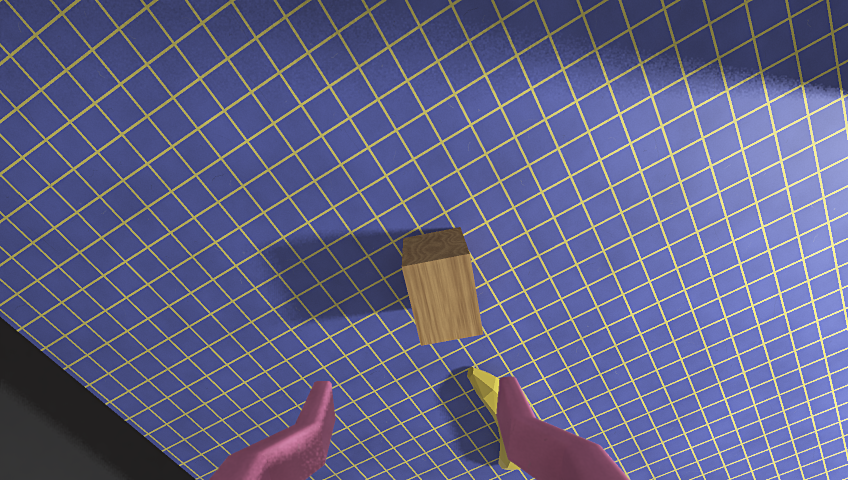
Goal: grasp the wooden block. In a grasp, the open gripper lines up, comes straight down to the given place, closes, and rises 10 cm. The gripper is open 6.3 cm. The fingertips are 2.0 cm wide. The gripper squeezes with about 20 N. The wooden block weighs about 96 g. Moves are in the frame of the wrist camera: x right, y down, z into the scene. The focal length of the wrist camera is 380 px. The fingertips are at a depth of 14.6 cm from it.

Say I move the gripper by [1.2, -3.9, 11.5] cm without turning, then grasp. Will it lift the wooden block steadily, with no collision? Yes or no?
Yes

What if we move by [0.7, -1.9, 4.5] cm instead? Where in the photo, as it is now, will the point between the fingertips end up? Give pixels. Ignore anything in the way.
[432, 325]

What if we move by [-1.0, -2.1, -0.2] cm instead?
[388, 347]

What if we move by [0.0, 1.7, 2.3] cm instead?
[417, 415]

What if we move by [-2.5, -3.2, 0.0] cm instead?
[350, 315]

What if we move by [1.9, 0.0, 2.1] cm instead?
[460, 379]

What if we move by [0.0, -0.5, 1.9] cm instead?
[417, 369]

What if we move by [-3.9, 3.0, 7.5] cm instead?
[352, 396]
